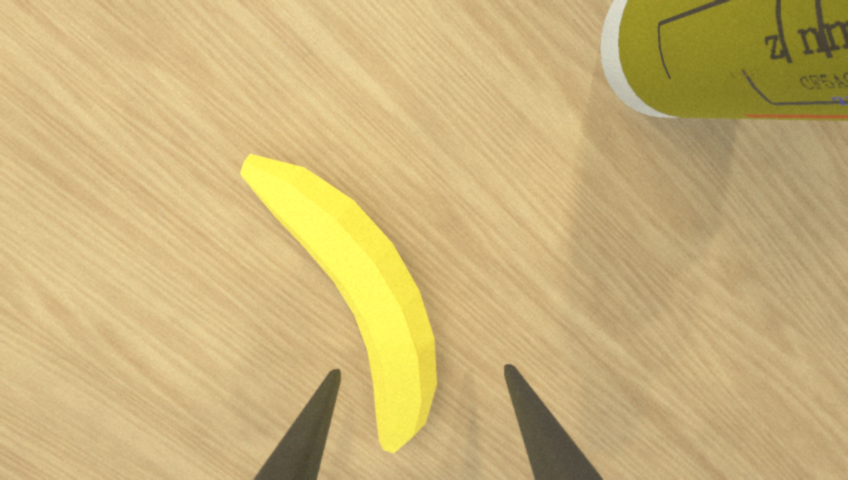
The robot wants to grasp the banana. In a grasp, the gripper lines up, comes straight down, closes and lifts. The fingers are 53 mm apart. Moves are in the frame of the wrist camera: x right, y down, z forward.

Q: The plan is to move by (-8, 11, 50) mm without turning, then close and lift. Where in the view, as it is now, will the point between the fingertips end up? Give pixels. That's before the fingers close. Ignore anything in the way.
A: (404, 362)

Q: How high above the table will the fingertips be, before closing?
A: 6 mm

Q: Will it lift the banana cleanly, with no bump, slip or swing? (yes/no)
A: yes
